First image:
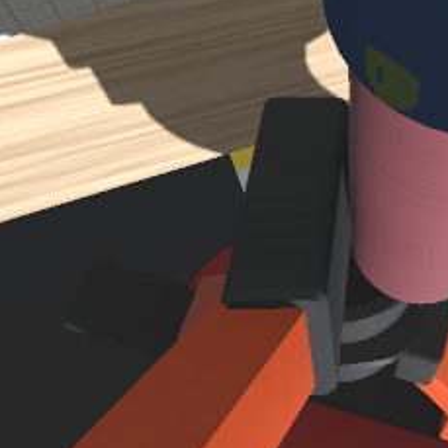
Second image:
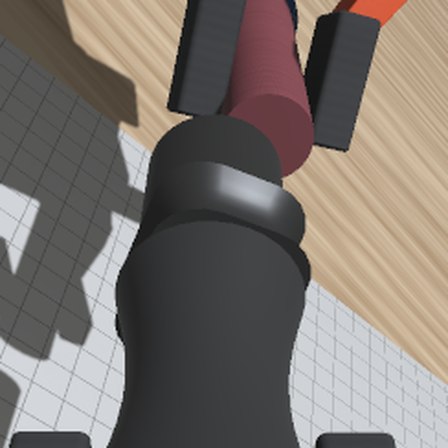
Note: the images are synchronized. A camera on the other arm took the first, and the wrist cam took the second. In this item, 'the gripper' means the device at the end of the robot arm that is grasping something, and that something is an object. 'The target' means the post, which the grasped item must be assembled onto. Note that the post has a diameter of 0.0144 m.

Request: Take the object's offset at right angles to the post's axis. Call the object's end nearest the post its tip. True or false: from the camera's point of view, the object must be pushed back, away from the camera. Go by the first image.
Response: False
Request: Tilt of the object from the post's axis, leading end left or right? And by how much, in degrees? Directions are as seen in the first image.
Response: Right, 1 deg
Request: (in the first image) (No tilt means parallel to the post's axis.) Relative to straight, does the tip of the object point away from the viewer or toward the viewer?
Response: toward
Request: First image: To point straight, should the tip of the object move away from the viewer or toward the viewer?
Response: away
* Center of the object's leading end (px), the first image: (346, 235)
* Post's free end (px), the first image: (421, 230)
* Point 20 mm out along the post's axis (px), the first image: (410, 273)
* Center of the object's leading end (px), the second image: (214, 175)
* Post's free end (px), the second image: (267, 139)
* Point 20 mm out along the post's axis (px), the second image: (274, 207)
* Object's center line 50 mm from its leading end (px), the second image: (205, 436)
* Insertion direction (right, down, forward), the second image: [0.00, -0.67, 0.74]
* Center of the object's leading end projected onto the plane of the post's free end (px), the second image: (214, 139)
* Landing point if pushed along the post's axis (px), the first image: (345, 207)
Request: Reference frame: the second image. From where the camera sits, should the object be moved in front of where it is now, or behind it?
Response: behind
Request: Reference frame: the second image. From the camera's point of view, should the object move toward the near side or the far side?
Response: Toward the far side.
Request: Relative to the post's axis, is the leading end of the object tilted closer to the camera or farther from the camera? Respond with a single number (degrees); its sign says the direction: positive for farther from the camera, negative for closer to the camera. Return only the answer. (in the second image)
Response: -2
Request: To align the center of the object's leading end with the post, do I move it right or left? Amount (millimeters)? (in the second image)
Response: Right, 8 mm
